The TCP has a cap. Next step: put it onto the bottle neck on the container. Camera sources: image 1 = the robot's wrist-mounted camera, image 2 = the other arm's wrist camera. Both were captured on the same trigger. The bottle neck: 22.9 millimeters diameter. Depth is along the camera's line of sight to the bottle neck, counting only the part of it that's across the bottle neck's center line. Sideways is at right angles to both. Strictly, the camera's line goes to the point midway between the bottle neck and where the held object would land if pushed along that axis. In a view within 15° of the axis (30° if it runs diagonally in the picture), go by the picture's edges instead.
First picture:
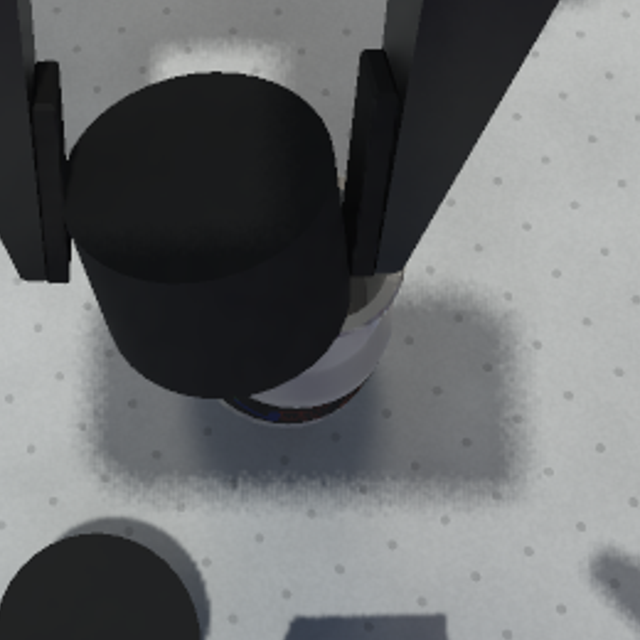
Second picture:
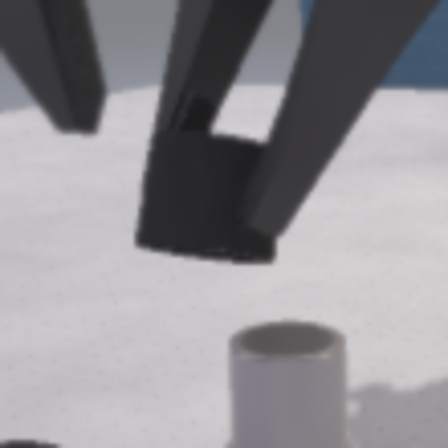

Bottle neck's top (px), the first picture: (315, 251)
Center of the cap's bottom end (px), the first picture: (225, 293)
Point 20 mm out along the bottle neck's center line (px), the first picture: (337, 194)
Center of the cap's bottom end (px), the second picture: (204, 254)
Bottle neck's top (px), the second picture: (287, 339)
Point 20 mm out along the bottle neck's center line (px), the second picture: (284, 236)
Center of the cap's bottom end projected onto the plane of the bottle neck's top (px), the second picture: (206, 333)
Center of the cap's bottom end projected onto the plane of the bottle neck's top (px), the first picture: (218, 329)

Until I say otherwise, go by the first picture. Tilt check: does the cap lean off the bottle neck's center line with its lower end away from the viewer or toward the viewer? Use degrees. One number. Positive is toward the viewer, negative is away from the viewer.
+14

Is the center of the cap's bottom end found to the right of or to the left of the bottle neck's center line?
Left

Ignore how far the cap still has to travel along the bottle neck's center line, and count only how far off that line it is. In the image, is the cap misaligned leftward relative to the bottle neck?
Yes

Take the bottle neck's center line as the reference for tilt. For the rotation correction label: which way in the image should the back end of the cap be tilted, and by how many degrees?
Right, 17°

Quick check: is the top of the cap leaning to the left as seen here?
Yes.

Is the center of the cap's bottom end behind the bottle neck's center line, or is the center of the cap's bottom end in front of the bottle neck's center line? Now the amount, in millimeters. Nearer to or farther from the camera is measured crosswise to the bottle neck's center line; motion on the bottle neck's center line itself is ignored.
13.8 mm in front

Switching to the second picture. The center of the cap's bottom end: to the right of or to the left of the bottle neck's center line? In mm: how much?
15.5 mm left

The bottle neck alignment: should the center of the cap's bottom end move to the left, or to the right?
Right

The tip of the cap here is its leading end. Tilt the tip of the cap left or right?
Right

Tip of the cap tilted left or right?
Left
